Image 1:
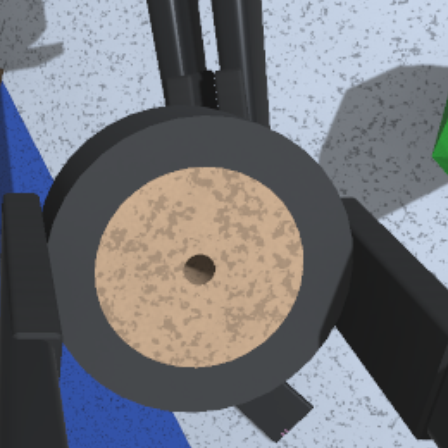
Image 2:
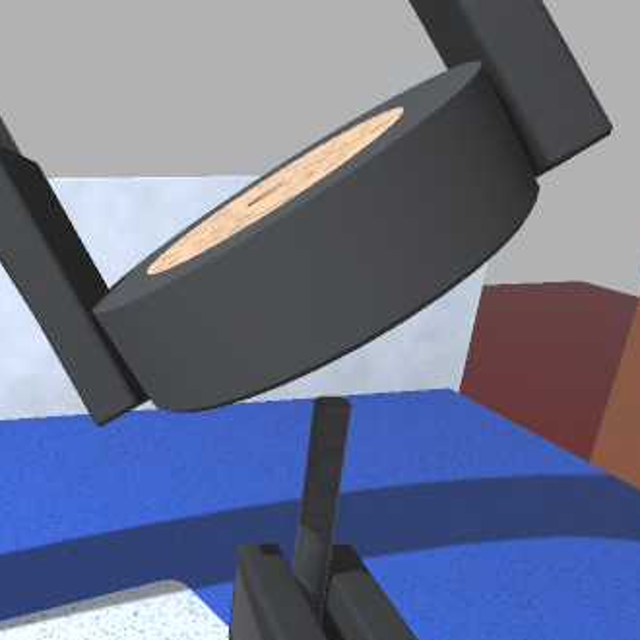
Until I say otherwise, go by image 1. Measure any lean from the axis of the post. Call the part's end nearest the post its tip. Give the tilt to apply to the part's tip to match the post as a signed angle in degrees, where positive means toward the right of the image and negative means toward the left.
+35°
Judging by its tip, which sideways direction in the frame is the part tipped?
Left
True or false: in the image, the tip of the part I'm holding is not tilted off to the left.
False
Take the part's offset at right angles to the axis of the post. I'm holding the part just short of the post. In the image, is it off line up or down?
up
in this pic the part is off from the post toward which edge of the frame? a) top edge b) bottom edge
a
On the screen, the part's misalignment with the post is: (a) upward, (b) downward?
(a) upward
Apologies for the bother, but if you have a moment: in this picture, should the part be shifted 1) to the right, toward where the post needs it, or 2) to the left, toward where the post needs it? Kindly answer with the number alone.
2
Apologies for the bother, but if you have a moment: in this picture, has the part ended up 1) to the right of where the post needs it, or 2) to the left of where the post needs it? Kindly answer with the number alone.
1
